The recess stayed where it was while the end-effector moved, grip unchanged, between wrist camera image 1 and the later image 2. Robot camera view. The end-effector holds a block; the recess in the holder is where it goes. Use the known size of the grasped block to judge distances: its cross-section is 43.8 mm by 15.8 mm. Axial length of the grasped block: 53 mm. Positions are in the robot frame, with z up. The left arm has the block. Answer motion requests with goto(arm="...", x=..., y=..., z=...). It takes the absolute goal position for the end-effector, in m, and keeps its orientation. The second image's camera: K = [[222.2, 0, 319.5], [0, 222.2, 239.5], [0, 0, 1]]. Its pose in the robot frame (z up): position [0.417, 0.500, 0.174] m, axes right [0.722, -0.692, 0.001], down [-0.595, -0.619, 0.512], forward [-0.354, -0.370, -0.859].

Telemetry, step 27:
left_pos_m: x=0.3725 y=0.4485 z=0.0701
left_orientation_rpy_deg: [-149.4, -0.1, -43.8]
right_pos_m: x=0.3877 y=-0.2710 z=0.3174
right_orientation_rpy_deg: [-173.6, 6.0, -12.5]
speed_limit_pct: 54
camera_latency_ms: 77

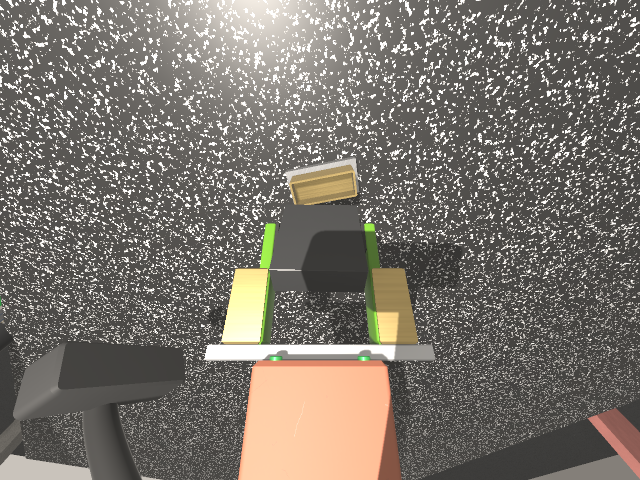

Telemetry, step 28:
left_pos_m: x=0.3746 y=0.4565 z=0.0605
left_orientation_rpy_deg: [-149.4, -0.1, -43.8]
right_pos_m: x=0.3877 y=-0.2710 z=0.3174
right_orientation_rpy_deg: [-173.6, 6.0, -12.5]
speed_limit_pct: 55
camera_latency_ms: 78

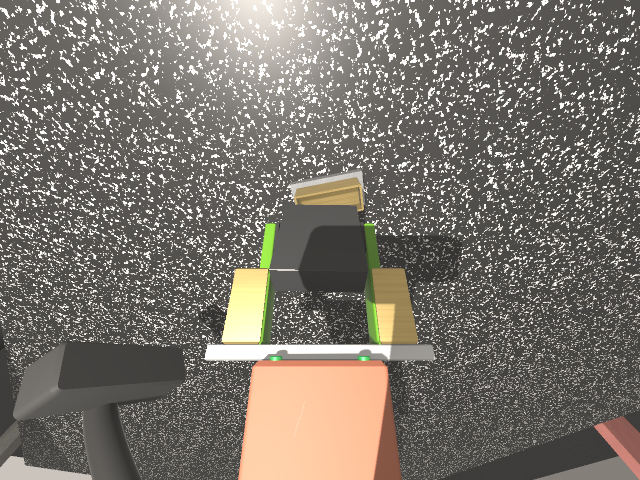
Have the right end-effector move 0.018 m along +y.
goto(arm="right", x=0.3877, y=-0.2530, z=0.3174)

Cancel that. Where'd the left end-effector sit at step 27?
x=0.3725 y=0.4485 z=0.0701
